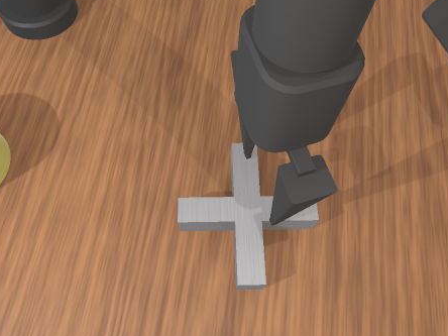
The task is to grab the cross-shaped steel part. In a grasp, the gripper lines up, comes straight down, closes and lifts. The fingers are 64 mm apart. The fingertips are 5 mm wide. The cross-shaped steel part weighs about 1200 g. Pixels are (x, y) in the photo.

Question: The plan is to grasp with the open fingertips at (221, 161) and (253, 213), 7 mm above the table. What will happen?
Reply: A finger hits the cross-shaped steel part on the way in.
